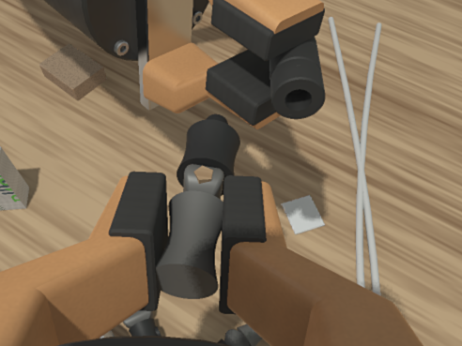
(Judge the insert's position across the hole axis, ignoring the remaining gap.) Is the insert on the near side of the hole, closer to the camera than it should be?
No
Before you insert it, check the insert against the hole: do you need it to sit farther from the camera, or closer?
Closer
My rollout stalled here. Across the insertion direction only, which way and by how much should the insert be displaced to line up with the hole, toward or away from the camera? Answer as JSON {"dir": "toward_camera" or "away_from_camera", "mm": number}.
{"dir": "toward_camera", "mm": 6.1}
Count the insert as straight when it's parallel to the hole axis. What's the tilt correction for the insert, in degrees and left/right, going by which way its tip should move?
5.4° left
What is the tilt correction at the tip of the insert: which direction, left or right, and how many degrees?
Left, 5.4°
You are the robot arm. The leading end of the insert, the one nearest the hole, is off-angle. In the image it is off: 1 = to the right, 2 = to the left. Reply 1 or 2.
1
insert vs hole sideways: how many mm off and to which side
21.5 mm, left
